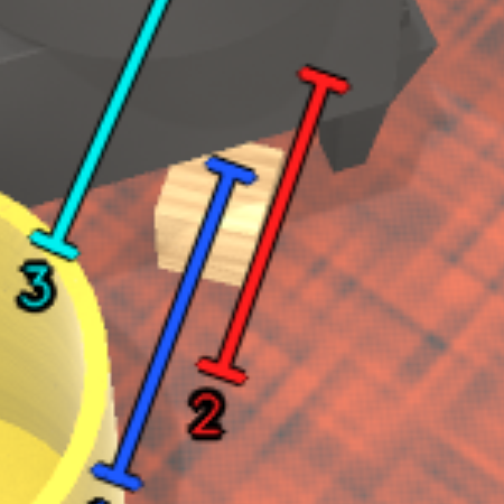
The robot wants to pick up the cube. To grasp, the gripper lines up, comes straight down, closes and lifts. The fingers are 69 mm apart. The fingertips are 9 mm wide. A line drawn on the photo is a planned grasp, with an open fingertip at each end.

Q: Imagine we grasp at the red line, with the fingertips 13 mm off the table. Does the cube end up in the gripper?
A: Yes
